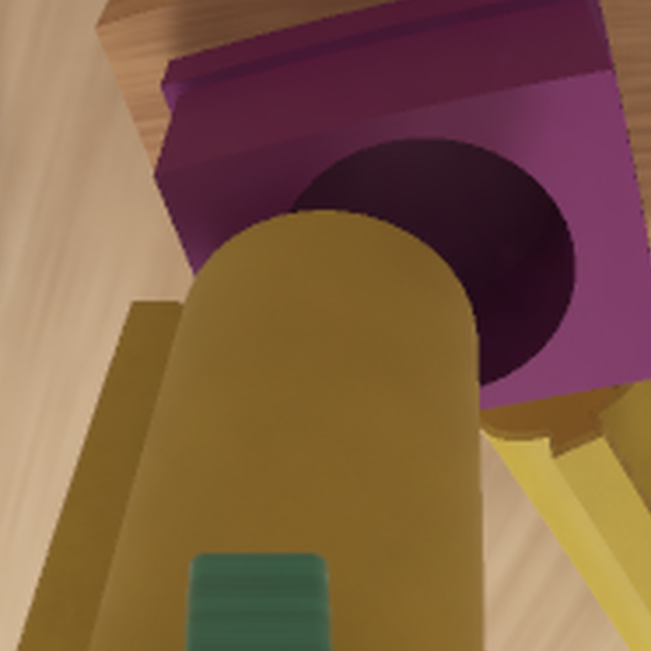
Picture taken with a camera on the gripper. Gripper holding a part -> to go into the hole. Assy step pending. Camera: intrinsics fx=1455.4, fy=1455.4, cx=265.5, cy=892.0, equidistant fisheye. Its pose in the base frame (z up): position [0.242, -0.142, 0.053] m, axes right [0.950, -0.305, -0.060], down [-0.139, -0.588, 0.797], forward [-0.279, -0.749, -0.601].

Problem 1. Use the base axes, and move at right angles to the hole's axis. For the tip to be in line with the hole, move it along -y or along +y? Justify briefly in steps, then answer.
Move right ≈ 12.6 mm, along [0.96, -0.26, 0.00]
Move farther from the camera ≈ -6.0 mm, along [-0.26, -0.96, 0.00]
y: 12.6 × -0.26 + -6.0 × -0.96 = 2.5 mm
Answer: +y

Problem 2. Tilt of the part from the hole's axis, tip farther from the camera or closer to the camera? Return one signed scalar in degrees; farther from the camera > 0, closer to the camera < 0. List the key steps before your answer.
Tip at (328, 337)
30 mm back along its center line: (312, 468)
If it were straight, that would be at (321, 471)
The difference has a component of 3.3 px closer to the camera
At about 7.0 px/mm, that's 3.3 / 7.0 = 0.5 mm
Its tail end leans asin(0.5 / 30) = 1° that way, so its tip points farther from the camera
Answer: 1

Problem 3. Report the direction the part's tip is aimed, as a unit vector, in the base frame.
[0.03, -0.02, -1.00]

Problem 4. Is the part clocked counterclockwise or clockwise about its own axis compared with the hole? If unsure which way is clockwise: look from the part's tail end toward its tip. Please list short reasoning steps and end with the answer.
Across its tip, its midline runs from (168, 329) to (490, 349)
Matched to the hole, that would run from (177, 371) to (487, 305)
So it's rolled about 18° clockwise
Answer: clockwise

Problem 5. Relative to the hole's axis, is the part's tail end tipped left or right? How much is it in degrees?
2° left

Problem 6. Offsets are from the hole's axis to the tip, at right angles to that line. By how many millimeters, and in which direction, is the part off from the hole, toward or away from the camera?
6.0 mm away from the camera

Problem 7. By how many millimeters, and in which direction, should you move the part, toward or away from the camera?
6.0 mm toward the camera

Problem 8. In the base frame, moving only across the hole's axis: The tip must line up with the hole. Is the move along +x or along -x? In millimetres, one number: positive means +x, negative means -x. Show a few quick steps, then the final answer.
Move right ≈ 12.6 mm, along [0.96, -0.26, 0.00]
Move farther from the camera ≈ -6.0 mm, along [-0.26, -0.96, 0.00]
x: 12.6 × 0.96 + -6.0 × -0.26 = 13.7 mm
Answer: 13.7

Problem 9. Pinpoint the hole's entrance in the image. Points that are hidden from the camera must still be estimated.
(425, 273)

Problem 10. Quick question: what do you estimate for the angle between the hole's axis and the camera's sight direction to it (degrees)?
28

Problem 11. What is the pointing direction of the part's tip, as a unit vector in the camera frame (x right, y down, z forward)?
[0.09, -0.79, 0.61]

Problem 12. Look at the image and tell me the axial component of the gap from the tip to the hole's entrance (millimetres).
7.1

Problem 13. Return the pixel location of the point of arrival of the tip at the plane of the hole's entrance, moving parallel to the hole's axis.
(330, 310)
